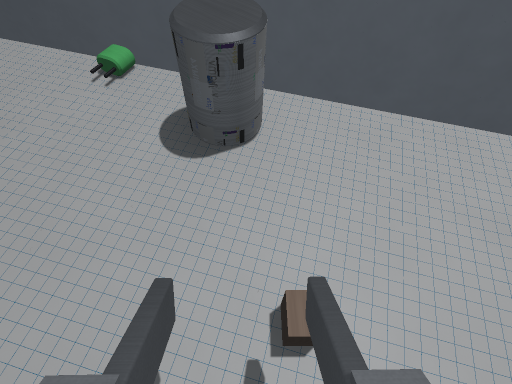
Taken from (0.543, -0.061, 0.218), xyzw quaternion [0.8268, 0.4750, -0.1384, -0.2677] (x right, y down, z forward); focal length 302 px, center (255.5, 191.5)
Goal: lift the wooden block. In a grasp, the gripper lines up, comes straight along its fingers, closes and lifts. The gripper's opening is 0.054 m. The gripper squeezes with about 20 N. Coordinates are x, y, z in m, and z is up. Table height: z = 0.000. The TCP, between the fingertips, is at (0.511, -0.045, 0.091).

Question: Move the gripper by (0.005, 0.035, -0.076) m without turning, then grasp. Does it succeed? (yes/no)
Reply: yes

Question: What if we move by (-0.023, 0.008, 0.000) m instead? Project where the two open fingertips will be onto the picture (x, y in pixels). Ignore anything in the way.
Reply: (173, 245) and (291, 244)

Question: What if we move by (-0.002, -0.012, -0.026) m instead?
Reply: (159, 324) and (274, 323)

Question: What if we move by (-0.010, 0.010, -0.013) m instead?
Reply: (191, 276) and (305, 275)

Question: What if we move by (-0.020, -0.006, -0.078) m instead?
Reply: (178, 310) and (261, 309)
